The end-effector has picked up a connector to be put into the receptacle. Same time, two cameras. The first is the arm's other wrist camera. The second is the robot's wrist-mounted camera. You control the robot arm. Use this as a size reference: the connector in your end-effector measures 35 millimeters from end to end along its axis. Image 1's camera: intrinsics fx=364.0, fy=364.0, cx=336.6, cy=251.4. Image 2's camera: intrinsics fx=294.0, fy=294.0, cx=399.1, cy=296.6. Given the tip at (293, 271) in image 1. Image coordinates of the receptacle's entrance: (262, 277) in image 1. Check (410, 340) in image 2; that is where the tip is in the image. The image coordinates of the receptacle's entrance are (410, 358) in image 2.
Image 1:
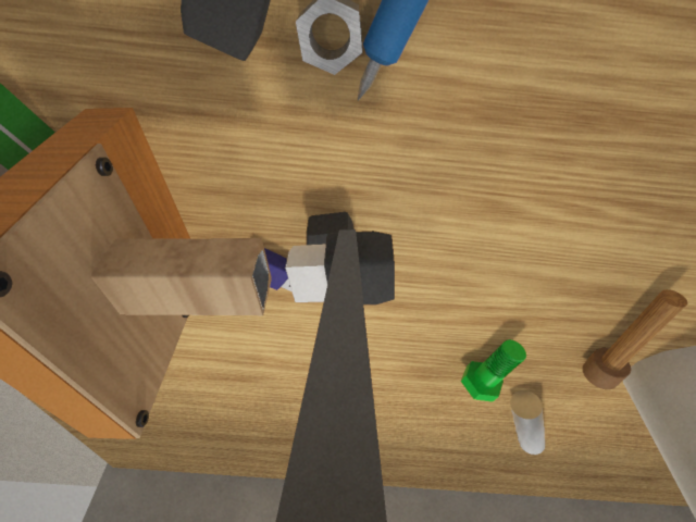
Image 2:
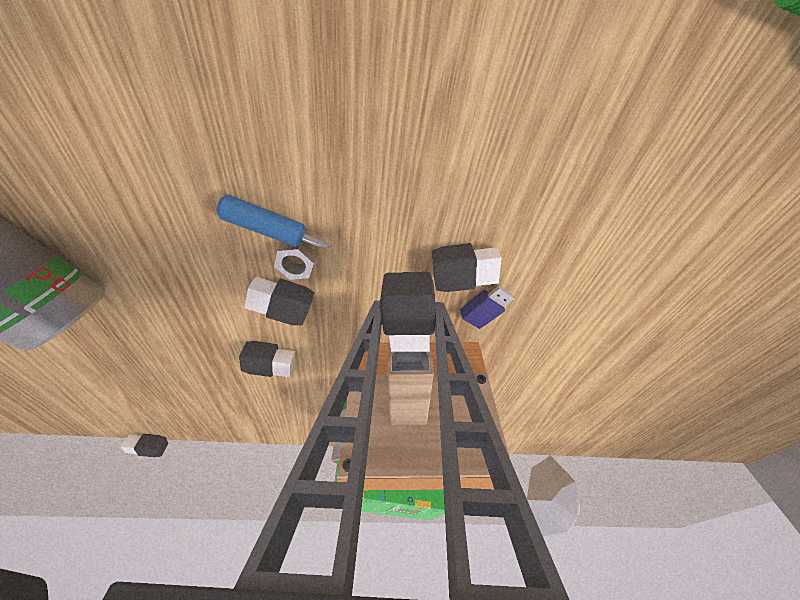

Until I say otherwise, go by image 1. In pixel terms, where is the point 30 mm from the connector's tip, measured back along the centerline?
(378, 267)
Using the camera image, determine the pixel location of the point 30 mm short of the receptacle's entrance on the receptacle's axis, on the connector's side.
(347, 277)
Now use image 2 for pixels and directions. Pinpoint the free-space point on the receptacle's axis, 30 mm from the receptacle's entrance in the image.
(411, 315)
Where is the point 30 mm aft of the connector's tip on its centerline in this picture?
(407, 292)
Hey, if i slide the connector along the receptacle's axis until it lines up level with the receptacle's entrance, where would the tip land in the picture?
(409, 354)
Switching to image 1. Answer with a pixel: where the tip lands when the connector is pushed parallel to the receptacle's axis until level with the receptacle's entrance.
(263, 271)
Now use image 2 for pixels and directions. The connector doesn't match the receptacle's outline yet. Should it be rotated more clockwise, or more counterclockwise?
It should be rotated more counterclockwise.
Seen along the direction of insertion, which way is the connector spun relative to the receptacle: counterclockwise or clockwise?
It's spun clockwise.
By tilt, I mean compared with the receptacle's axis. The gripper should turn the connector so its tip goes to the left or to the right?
So the tip goes to the left.
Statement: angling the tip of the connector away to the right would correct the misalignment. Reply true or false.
false
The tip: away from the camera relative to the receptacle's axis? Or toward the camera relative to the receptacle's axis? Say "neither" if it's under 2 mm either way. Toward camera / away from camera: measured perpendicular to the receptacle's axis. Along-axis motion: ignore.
Away
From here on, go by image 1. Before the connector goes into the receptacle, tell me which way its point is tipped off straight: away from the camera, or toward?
Away
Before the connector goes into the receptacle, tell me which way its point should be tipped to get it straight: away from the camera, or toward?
Toward
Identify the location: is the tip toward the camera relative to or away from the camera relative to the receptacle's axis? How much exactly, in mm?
Away, 1.7 mm
